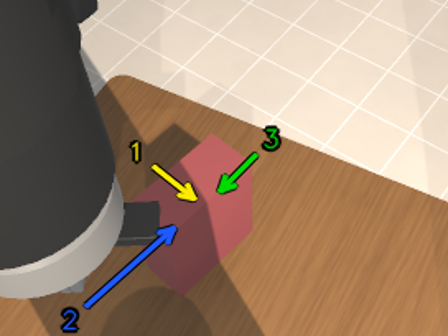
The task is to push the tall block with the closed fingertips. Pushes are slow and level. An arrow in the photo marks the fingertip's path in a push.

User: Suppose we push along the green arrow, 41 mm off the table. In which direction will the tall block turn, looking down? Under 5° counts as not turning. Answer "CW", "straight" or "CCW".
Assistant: straight
